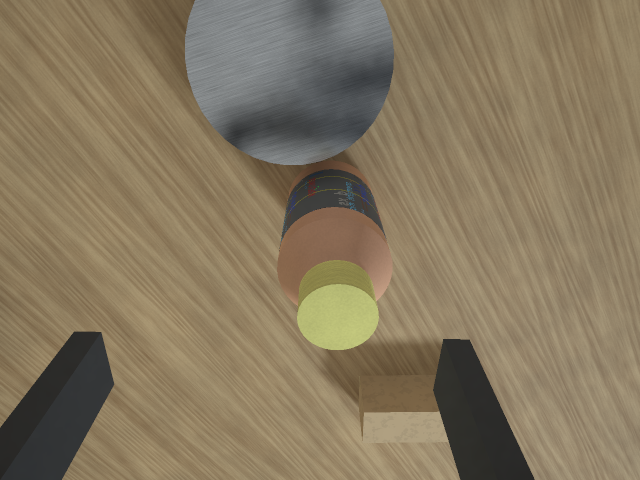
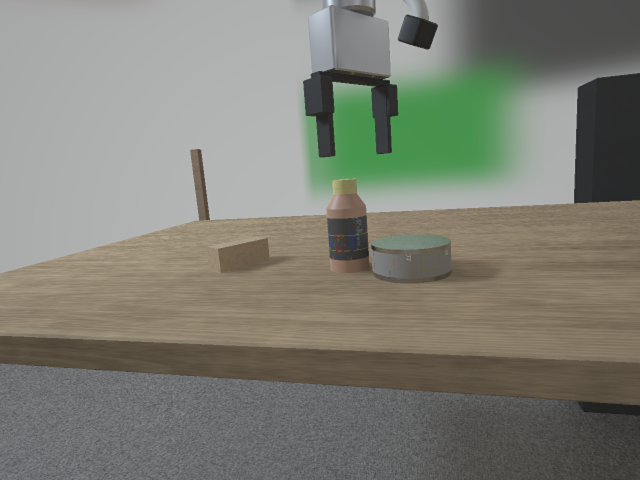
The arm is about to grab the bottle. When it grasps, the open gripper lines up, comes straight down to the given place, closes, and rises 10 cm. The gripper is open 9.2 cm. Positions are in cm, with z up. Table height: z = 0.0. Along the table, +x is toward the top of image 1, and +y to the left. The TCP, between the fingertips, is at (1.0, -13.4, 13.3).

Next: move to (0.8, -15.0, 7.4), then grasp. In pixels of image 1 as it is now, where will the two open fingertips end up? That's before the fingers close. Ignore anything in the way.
(212, 258) and (442, 263)

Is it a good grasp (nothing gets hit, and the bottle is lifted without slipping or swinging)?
Yes.

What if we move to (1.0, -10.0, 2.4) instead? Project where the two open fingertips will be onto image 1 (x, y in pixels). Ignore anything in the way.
(133, 205) and (317, 210)
